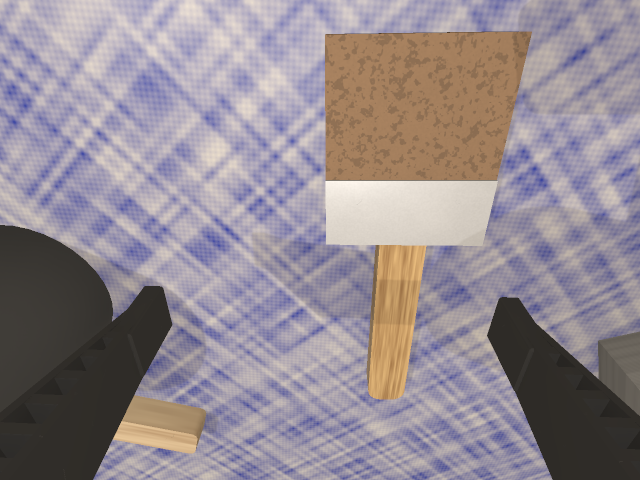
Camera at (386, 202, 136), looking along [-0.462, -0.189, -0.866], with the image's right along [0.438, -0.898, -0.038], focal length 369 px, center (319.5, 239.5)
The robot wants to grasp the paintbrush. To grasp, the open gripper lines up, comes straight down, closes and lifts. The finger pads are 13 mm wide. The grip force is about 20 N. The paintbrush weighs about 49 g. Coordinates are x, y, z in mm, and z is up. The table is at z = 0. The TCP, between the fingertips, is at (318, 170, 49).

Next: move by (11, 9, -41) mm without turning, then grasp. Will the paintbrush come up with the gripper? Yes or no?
No

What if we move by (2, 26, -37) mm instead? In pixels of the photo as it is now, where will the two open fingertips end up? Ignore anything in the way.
(142, 213) and (403, 220)

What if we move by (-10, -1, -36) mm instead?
(198, 266) and (444, 273)
